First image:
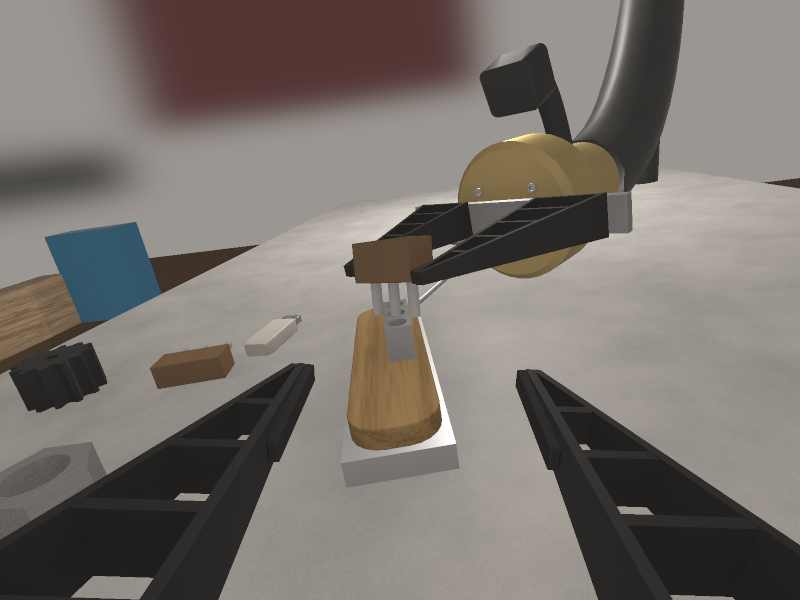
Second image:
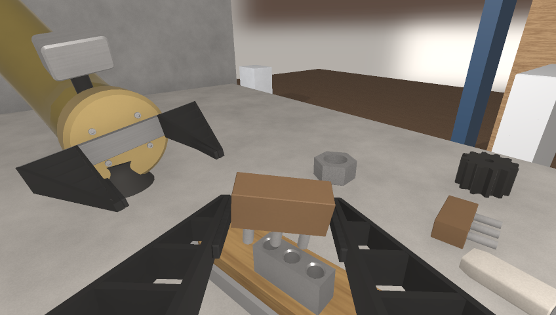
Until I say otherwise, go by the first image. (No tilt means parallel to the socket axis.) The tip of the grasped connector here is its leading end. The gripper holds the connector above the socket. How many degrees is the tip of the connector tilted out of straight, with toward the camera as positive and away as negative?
+13°
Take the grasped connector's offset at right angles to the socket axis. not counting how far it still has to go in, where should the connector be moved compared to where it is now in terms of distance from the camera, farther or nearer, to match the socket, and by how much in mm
farther, 9 mm
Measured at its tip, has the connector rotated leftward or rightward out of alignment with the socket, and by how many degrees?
Leftward, 4°
